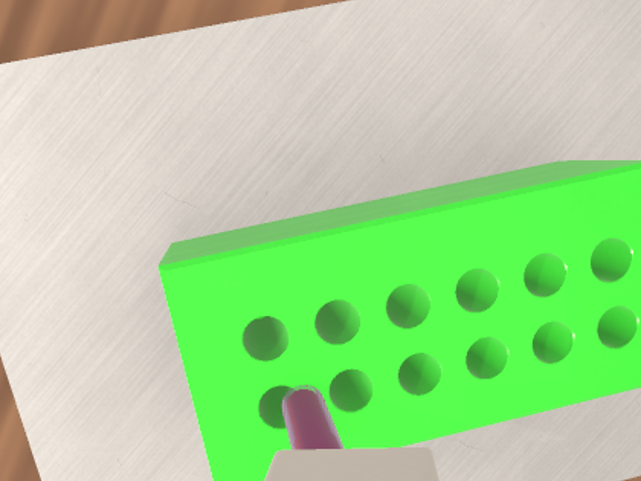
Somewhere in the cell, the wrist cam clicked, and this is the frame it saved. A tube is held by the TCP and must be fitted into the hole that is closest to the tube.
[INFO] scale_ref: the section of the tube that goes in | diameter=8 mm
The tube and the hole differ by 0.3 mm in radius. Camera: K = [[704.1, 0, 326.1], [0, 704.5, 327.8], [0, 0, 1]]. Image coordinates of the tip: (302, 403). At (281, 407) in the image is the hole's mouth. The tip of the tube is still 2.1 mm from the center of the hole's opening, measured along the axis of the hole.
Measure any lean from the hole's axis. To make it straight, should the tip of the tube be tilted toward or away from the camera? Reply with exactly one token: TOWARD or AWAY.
AWAY

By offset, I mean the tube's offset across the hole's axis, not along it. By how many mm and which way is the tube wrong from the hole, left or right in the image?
4 mm right

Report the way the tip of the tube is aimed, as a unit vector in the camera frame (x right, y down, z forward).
[-0.15, -0.26, 0.96]

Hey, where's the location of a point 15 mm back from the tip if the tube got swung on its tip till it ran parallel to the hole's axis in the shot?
(313, 432)

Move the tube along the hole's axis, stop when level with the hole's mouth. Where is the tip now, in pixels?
(301, 399)

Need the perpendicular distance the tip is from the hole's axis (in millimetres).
4 mm
